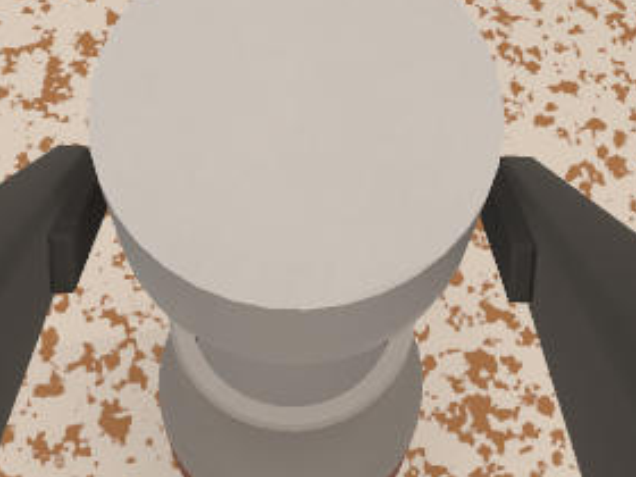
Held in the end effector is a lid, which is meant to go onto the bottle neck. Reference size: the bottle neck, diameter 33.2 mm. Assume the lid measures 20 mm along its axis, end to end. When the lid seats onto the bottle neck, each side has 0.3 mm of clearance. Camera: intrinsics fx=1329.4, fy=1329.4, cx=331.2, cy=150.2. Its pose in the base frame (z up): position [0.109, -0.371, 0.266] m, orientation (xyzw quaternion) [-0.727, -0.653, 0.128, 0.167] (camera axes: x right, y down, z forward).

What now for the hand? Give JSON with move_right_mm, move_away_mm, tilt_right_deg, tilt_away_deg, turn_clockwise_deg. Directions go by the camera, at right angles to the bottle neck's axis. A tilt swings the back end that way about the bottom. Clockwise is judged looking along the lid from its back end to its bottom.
{"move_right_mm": 0.0, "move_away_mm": 0.0, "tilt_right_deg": 0, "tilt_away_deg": 2, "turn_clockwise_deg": 0}
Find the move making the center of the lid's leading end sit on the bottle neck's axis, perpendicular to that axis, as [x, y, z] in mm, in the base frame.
[0.0, 0.0, 0.0]
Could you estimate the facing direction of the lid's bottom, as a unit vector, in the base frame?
[-0.03, 0.00, -1.00]
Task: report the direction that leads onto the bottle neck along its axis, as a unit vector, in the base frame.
[0.00, 0.00, -1.00]
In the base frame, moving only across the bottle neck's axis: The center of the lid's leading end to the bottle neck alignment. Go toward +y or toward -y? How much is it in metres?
0.0000 m
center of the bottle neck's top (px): (292, 306)
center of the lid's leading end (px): (295, 187)
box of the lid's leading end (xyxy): [114, 28, 473, 364]
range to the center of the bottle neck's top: 17.9 cm
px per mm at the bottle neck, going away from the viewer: 7.2
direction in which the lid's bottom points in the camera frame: [-0.03, 0.39, 0.92]
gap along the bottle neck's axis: 0.0412 m
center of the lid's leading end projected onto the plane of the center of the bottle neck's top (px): (292, 306)
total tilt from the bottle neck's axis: 2°
